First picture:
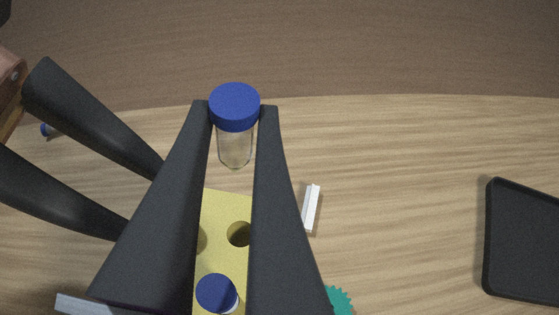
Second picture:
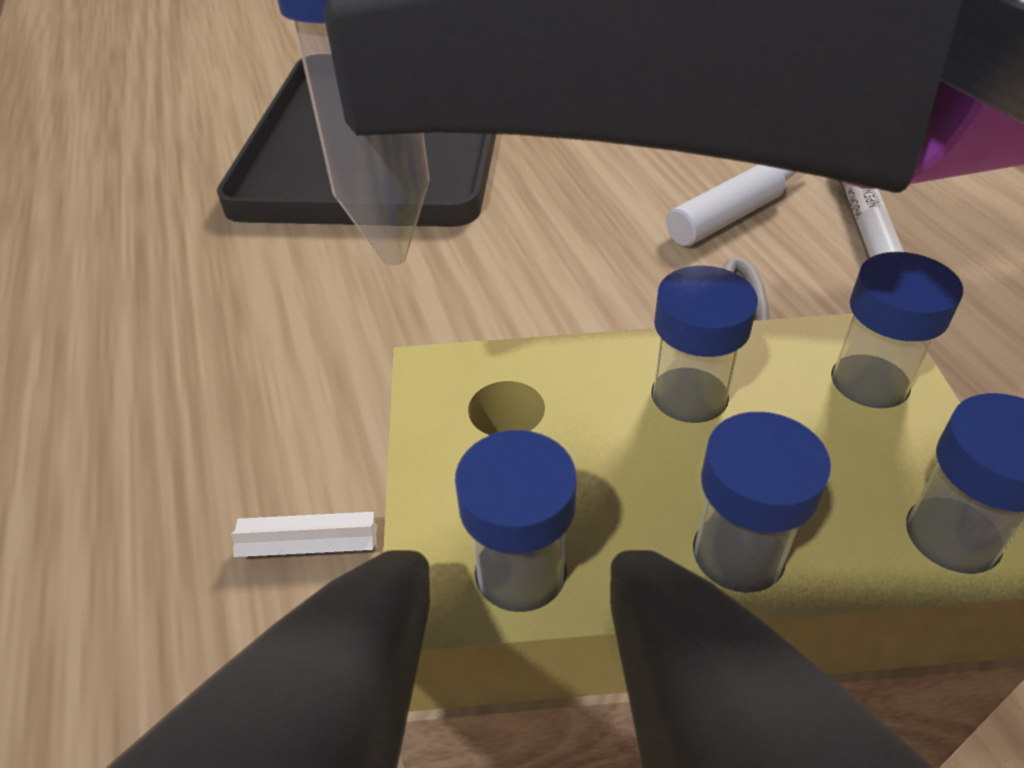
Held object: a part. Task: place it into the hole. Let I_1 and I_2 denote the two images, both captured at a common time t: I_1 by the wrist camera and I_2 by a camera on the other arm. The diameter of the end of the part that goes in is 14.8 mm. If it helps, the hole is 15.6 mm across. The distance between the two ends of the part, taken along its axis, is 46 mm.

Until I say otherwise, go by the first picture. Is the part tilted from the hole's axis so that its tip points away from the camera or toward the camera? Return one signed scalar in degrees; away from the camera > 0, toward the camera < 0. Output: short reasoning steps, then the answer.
If it were straight, the part would be seen about 32° from end-on
It's seen about 31° from end-on
Its tail end leans 32 - 31 = 1° toward the camera, so its tip points away from the camera
So: 1

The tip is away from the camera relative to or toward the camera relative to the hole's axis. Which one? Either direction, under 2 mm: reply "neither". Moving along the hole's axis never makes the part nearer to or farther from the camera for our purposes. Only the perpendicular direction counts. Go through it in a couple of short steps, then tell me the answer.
The first picture: tip at [235, 169], hole at [240, 233]
The second picture: tip at [394, 259], hole at [506, 408]
Let g be the gap along the axis, d the offset away from the first picture's camera, and s the offset to the right in the first picture
s ≈ 5.6 mm
In the first picture it looks 28.7 mm out along the axis: 0.35 g + 0.94 d - 0.04 s = 28.7
In the second picture it looks 25.4 mm out along the axis: 0.68 g - 0.35 d + 0.64 s = 25.4
Solving: g = 40.2 mm, d = 15.8 mm
So: Away
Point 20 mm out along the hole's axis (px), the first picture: [236, 220]
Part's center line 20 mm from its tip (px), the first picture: [234, 143]
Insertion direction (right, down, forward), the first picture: [-0.01, 0.55, 0.84]
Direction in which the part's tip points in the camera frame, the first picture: [-0.11, 0.54, 0.83]
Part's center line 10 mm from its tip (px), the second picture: [384, 203]
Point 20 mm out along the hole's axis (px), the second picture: [501, 334]
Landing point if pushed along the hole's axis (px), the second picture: [423, 423]
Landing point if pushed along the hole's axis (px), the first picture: [243, 205]
